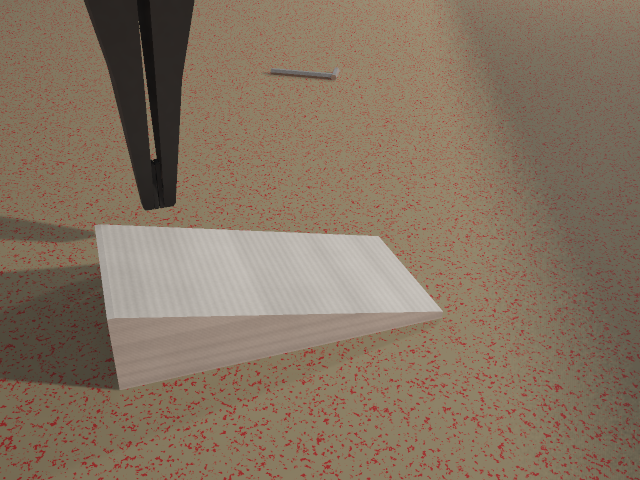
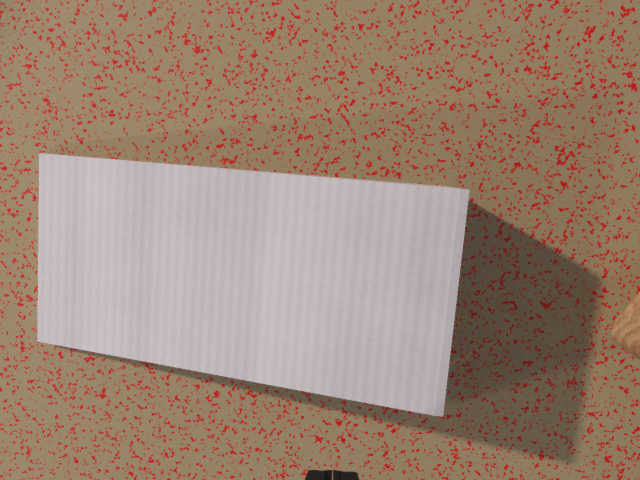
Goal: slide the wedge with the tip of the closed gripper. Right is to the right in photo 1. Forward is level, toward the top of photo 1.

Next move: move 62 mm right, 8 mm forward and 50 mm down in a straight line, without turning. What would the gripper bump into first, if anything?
The table
